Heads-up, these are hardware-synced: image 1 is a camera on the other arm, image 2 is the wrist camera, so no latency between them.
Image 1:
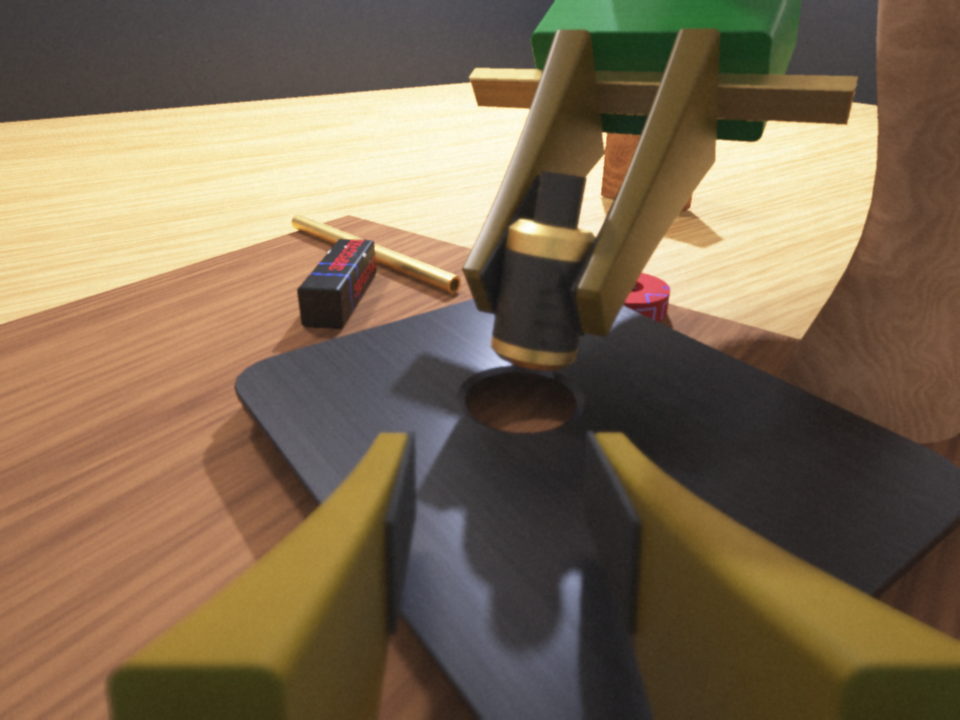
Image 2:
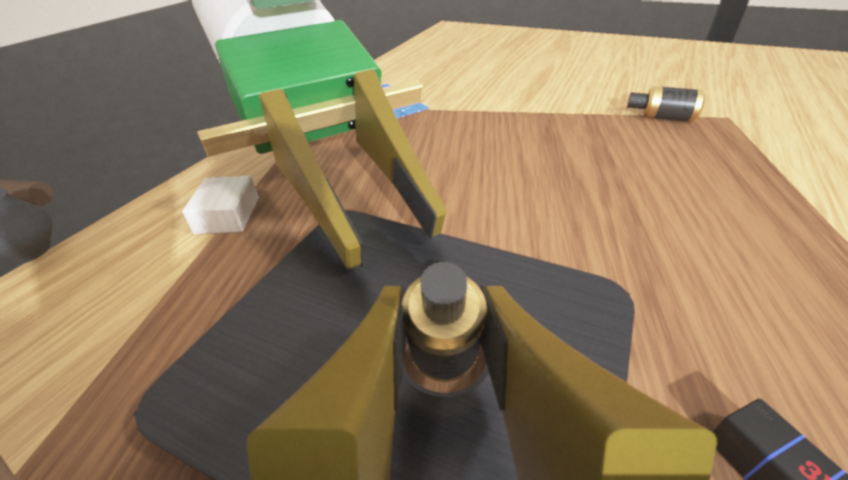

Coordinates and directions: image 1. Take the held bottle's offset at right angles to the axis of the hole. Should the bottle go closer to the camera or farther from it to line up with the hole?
Closer
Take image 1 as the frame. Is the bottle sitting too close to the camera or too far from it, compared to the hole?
Too far
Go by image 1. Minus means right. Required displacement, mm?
2 mm
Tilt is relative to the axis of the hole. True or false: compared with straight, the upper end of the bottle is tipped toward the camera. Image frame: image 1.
False
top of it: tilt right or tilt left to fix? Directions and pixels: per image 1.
left
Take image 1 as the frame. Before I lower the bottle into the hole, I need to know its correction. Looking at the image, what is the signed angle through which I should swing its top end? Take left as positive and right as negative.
7°
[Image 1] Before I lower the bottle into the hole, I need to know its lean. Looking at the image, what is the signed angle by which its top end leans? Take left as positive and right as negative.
-7°
